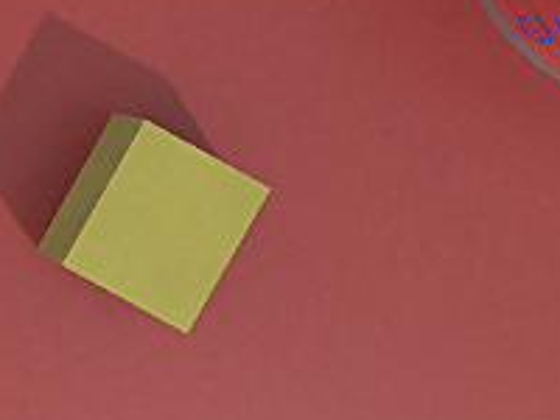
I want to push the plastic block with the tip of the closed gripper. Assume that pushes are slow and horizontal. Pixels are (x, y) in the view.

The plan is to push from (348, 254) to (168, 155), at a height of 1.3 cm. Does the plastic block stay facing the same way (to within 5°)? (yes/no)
no

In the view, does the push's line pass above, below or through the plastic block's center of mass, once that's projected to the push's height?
Above it

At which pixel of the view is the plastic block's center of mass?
(149, 220)

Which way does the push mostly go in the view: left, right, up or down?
left
